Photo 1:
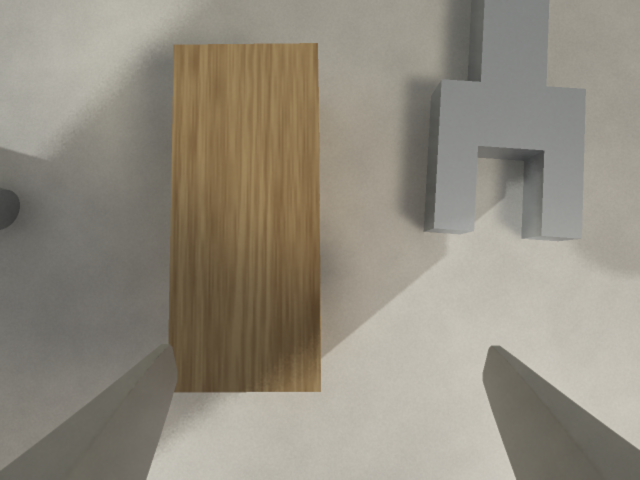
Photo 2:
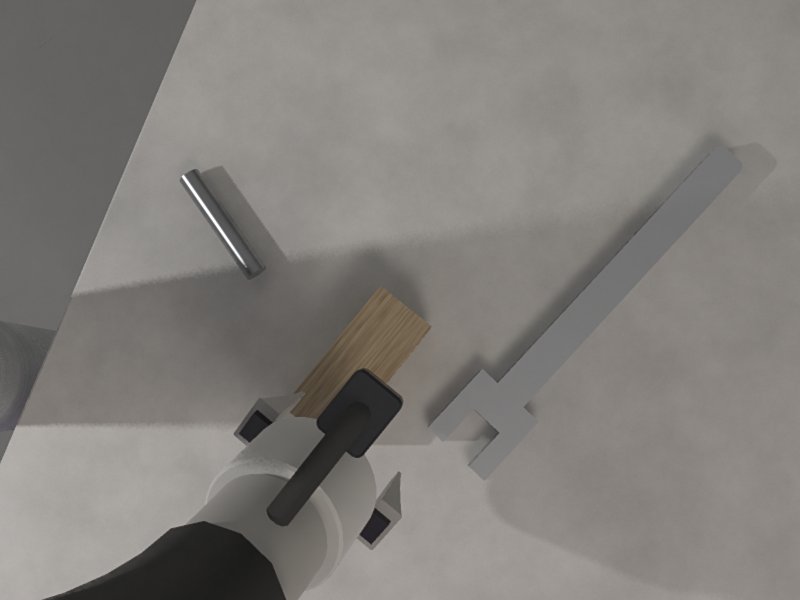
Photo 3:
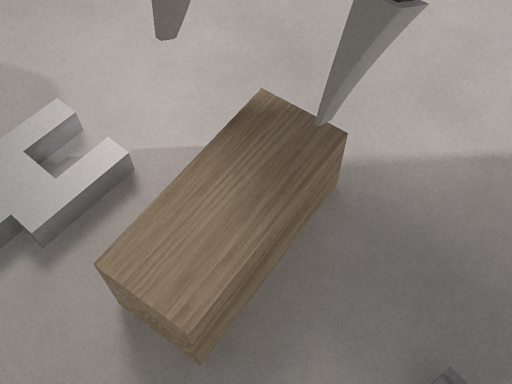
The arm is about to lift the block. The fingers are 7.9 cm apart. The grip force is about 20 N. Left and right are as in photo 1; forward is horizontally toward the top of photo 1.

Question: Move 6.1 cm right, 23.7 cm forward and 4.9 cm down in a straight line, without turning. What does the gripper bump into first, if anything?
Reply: The block
